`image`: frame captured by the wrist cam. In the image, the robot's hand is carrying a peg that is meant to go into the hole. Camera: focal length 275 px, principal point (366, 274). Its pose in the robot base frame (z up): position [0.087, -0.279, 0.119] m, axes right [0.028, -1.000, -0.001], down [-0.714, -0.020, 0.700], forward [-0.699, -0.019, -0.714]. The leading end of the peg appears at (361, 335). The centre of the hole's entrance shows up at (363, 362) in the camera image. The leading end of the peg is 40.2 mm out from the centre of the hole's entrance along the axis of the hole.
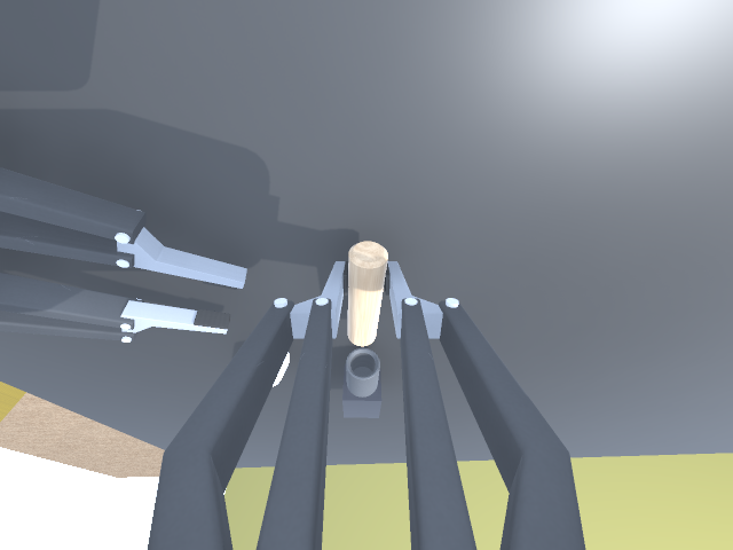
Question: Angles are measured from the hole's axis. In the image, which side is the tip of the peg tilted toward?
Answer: Left

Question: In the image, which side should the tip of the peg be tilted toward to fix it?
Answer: Right

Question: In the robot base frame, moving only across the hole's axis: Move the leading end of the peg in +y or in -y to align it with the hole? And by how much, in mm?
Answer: -y, 2 mm

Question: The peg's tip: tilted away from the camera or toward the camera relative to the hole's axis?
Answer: Away

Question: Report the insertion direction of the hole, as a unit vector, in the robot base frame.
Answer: [-1.00, 0.00, 0.00]

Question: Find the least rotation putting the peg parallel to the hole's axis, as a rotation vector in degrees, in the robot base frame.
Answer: [0, 2, 2]

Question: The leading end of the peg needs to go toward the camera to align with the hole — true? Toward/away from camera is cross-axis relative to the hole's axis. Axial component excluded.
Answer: No

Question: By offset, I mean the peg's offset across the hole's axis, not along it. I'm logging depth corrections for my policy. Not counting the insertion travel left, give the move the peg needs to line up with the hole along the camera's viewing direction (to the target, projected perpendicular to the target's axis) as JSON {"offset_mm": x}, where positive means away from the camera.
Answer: {"offset_mm": 2}

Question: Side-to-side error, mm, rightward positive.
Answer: -2 mm

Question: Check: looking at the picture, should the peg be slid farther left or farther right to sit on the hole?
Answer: Farther right

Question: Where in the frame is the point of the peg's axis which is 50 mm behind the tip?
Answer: (365, 284)

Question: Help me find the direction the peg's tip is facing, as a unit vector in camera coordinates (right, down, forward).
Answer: [-0.06, 0.69, 0.73]

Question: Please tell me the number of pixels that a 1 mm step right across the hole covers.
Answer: 1.3

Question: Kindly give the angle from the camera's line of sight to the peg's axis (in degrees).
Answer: 31 deg

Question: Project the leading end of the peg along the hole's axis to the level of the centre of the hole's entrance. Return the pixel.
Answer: (360, 364)

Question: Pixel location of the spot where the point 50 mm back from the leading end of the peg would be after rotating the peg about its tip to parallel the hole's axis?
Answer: (363, 281)
